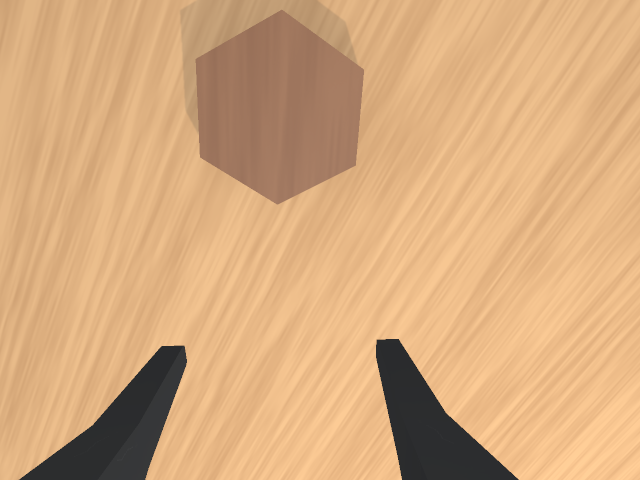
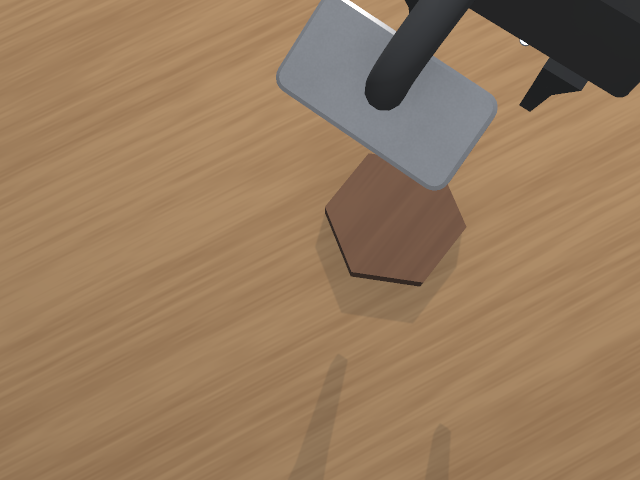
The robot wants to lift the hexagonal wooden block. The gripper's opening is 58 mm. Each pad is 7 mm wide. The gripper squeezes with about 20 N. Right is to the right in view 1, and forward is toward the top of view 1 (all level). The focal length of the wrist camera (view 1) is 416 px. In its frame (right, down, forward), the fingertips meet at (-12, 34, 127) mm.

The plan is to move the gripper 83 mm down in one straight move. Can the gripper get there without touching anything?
Yes

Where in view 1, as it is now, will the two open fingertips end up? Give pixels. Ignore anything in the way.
(231, 250) and (350, 247)

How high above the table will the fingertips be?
32 mm

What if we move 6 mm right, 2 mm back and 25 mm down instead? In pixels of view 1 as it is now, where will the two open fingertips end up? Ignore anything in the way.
(222, 314) and (381, 310)

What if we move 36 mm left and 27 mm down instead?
(104, 310) and (265, 305)

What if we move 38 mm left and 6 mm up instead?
(47, 367) and (248, 361)
